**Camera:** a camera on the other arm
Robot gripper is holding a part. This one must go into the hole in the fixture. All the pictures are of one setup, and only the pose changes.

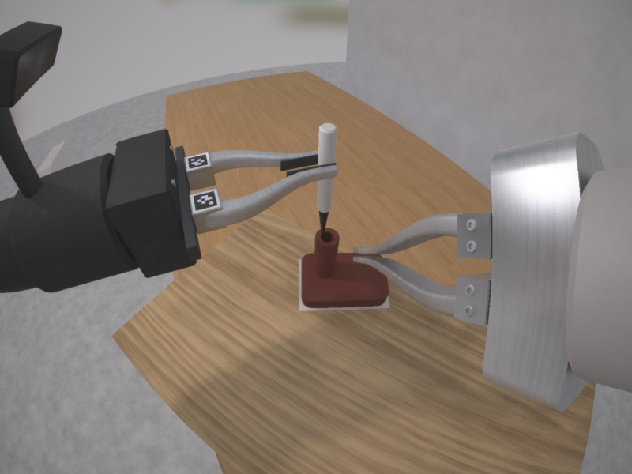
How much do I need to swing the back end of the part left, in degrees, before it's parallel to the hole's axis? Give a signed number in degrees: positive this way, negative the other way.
0

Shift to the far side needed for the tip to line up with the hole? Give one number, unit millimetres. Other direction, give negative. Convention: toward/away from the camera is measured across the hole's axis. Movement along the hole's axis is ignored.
1.4

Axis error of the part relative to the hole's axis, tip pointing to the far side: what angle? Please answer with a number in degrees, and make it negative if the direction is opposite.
0

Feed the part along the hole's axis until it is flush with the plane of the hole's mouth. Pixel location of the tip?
(322, 237)

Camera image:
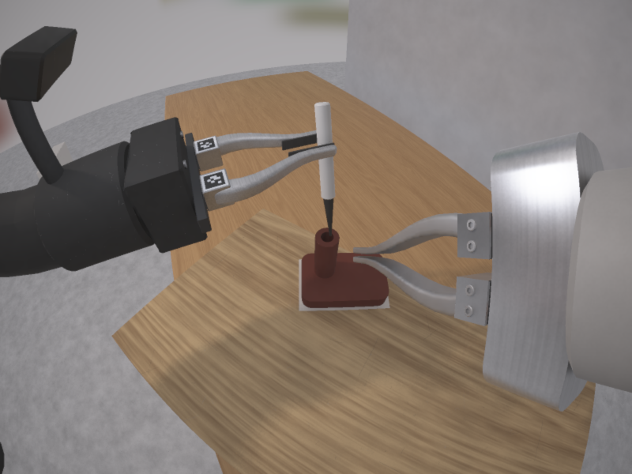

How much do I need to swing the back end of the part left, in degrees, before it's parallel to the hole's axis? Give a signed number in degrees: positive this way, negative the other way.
-7

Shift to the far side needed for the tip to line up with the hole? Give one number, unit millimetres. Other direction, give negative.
4.9

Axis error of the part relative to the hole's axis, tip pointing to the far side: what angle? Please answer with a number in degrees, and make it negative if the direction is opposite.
-19

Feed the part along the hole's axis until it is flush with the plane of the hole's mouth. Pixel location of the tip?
(329, 241)

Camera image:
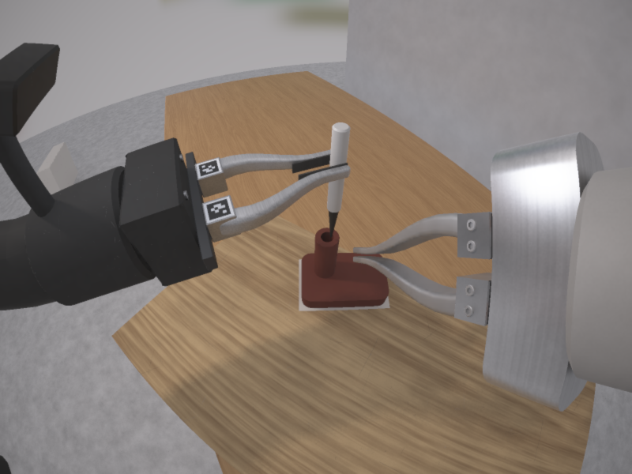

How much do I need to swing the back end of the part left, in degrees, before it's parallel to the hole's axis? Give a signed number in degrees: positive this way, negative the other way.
0

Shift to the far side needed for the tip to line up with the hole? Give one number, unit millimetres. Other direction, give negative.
2.3

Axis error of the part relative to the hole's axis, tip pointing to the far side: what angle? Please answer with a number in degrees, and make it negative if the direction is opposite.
0

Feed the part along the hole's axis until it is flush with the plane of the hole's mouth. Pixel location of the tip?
(330, 239)

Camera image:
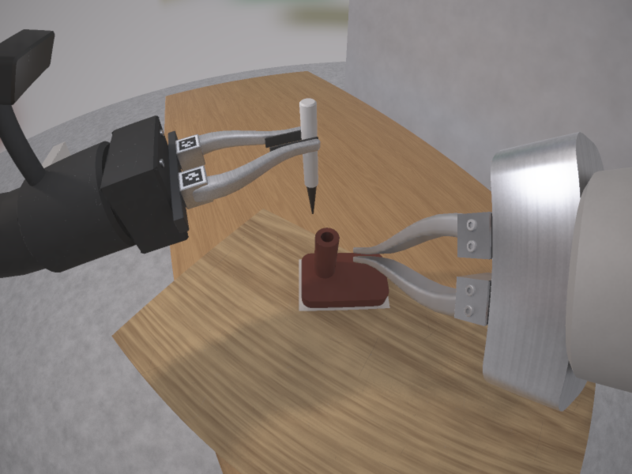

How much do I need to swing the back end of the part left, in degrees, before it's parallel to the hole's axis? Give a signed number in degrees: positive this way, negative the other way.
-2

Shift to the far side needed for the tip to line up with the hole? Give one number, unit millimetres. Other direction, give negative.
-16.7

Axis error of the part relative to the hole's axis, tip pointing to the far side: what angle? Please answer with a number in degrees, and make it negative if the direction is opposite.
1

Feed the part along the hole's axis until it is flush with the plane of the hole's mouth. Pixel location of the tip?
(312, 221)
